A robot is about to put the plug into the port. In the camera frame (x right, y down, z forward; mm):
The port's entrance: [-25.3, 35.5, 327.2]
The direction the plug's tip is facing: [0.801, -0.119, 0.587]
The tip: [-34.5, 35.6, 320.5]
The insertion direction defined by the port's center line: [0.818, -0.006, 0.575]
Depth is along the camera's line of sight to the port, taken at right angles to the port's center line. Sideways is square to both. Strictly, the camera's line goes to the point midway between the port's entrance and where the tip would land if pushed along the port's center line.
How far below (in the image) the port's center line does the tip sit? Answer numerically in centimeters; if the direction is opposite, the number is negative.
0.00
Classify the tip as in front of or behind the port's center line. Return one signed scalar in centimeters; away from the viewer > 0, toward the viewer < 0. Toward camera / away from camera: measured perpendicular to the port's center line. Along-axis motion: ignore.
-0.01
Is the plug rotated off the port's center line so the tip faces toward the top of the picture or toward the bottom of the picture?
Up
